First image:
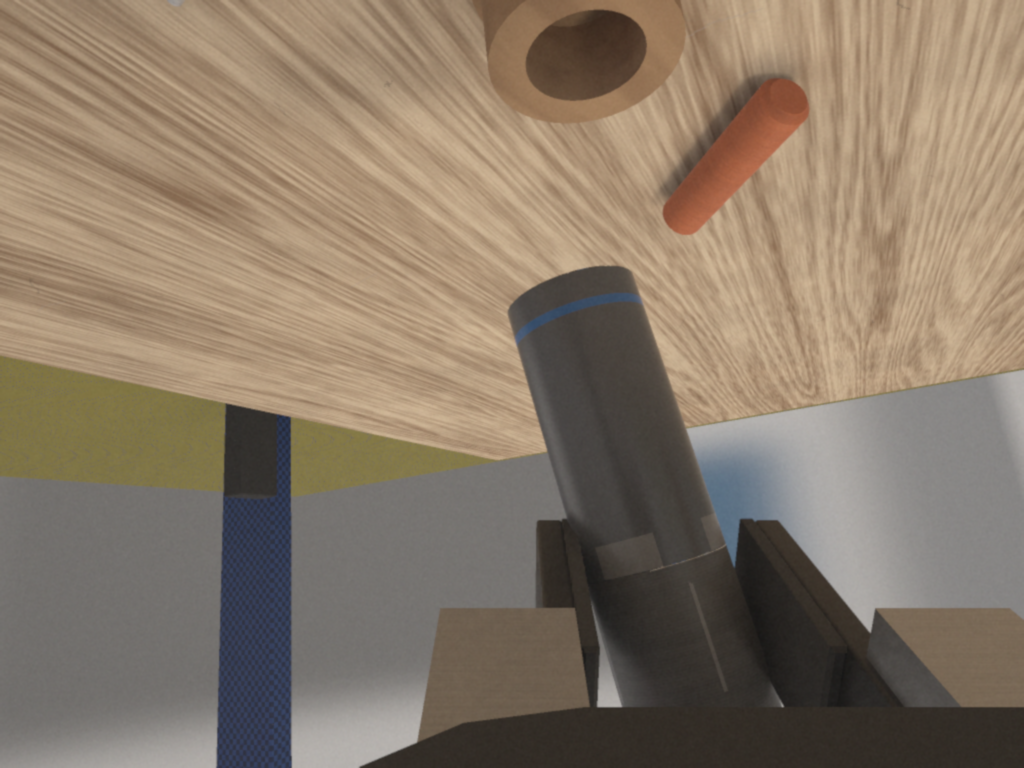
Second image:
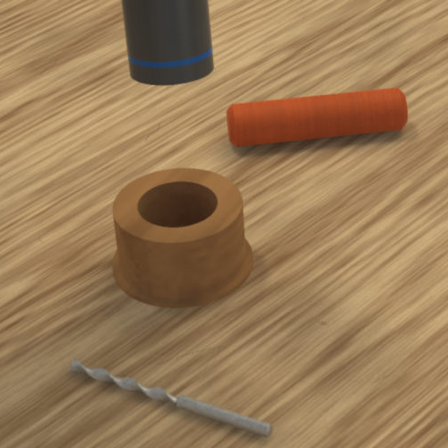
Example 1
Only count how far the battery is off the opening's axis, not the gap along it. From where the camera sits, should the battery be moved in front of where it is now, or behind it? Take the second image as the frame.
behind

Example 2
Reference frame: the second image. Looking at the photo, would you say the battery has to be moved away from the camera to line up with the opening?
Yes

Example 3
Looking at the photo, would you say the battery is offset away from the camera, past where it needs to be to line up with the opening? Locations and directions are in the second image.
No

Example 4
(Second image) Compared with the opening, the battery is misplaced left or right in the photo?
Right

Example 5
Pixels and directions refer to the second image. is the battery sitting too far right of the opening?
yes

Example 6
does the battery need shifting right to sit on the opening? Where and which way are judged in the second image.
no

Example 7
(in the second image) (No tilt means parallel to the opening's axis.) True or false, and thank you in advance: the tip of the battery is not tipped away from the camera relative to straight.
True
